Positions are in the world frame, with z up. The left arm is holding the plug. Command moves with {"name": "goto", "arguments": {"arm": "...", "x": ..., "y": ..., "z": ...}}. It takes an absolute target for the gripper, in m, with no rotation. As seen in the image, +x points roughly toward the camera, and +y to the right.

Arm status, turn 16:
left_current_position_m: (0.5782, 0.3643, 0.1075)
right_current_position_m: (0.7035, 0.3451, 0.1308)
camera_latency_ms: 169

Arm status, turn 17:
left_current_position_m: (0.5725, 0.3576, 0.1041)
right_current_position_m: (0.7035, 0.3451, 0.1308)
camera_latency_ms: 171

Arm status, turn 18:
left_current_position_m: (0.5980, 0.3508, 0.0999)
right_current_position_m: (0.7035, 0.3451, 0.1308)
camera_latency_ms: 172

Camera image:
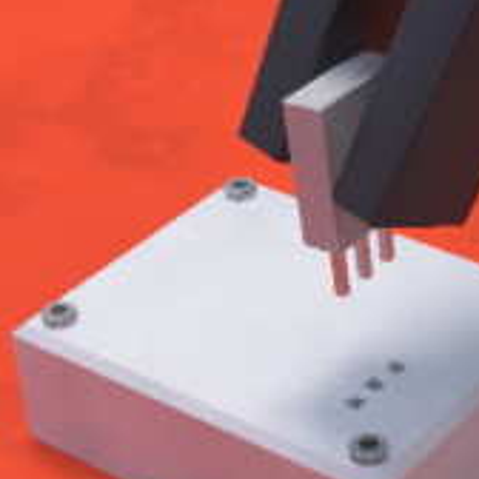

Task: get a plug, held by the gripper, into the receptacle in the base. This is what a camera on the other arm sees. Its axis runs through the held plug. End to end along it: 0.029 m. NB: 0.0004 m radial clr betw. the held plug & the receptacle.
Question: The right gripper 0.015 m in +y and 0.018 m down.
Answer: {"name": "goto", "arguments": {"arm": "right", "x": 0.7035, "y": 0.3601, "z": 0.1128}}

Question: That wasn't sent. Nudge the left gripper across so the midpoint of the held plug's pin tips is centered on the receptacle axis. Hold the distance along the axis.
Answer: {"name": "goto", "arguments": {"arm": "left", "x": 0.5972, "y": 0.3519, "z": 0.0999}}

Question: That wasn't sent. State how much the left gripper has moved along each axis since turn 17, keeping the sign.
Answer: (0.0255, -0.0068, -0.0042)

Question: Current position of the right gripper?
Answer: (0.7035, 0.3451, 0.1308)

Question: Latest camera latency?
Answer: 172 ms
